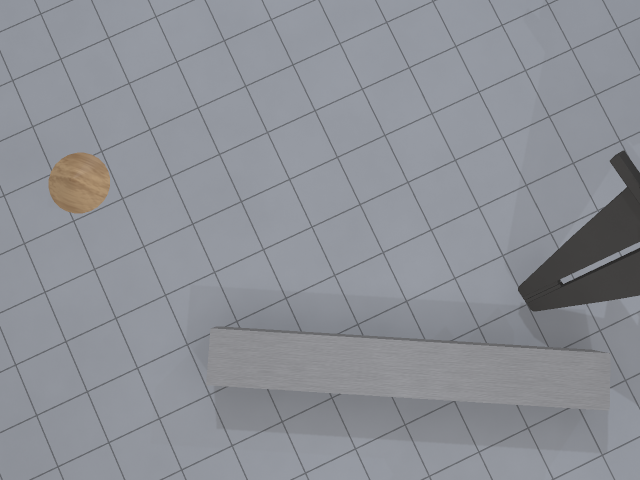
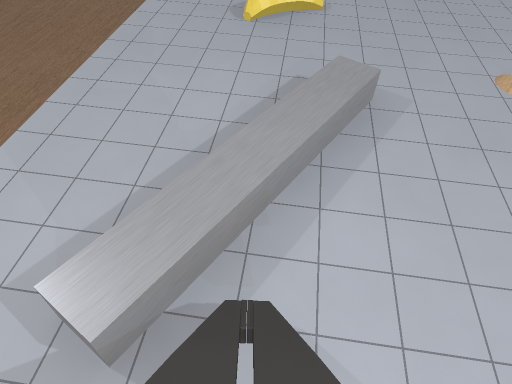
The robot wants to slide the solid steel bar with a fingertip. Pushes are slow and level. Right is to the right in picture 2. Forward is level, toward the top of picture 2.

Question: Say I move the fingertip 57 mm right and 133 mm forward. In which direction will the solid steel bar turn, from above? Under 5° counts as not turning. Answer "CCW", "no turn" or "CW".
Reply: no turn
